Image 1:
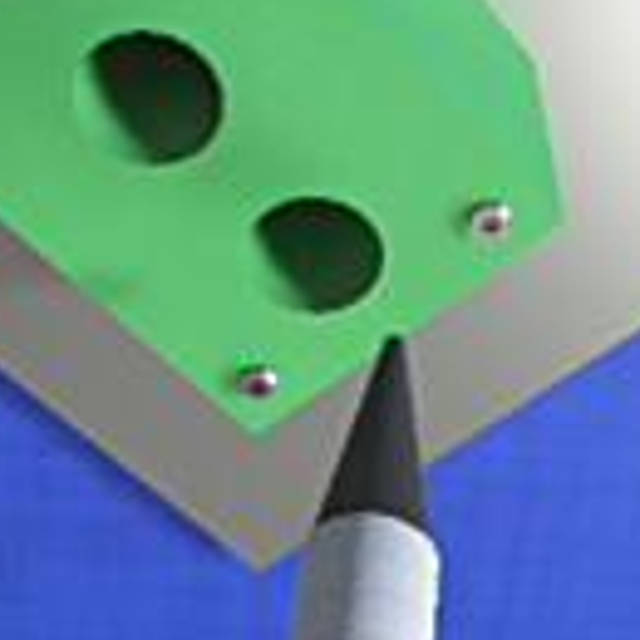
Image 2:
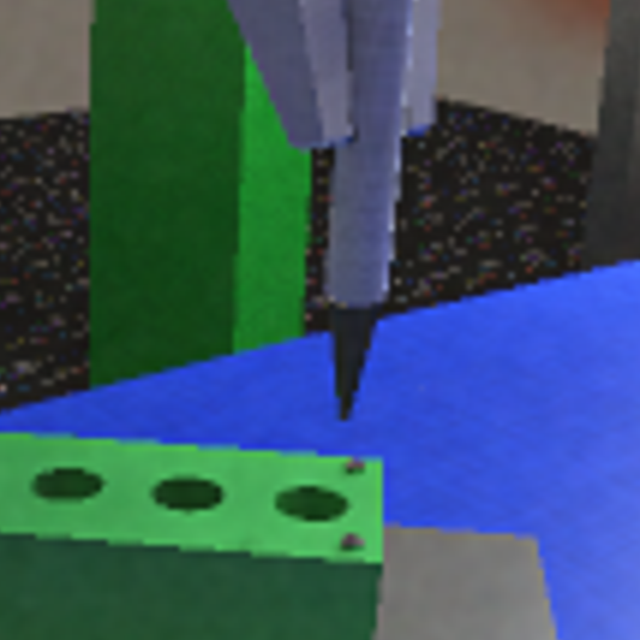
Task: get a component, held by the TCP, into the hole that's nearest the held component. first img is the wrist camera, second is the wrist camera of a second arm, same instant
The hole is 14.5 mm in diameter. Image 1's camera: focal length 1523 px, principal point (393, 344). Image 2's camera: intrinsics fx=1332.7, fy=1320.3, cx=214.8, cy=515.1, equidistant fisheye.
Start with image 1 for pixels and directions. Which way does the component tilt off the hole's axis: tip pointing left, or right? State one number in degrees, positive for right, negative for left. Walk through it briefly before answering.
Tip at (394, 342)
30 mm back along its center line: (365, 593)
If it were straight, that would be at (399, 571)
The difference has a component of 33.1 px left
At about 12.64 px/mm, that's 33.1 / 12.64 = 2.6 mm
Its tail end leans asin(2.6 / 30) = 5° that way, so its tip points right
Final answer: 5
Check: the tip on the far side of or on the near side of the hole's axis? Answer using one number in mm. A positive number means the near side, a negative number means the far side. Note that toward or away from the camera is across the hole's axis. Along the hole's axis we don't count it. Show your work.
Image 1: tip at (394, 342), hole at (314, 256)
Image 2: tip at (344, 418), hole at (311, 503)
Let g be the gap along the axis, d the offset away from image 1's camera, and s the offset to the right in image 1
s ≈ 8.0 mm
In image 1 it looks 7.6 mm out along the axis: 0.55 g + 0.83 d - 0.04 s = 7.6
In image 2 it looks 16.6 mm out along the axis: 0.89 g - 0.31 d + 0.34 s = 16.6
Solving: g = 15.4 mm, d = -0.6 mm
Final answer: 0.6
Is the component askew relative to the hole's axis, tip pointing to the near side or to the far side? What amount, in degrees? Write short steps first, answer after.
Tip at (394, 342)
30 mm back along its center line: (365, 593)
If it were straight, that would be at (399, 571)
The difference has a component of 24.5 px to the far side
At about 8.94 px/mm, that's 24.5 / 8.94 = 2.7 mm
Its tail end leans asin(2.7 / 30) = 5° that way, so its tip points to the near side
Final answer: Near side, 5°
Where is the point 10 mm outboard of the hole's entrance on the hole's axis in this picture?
(311, 313)
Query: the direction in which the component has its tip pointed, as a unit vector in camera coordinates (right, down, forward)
[0.08, -0.67, 0.74]
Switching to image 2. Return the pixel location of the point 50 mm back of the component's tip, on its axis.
(366, 169)
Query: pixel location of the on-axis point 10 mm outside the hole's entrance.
(315, 456)
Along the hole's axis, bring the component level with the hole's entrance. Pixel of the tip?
(338, 490)
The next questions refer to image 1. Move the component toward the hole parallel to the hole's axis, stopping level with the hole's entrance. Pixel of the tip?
(392, 252)
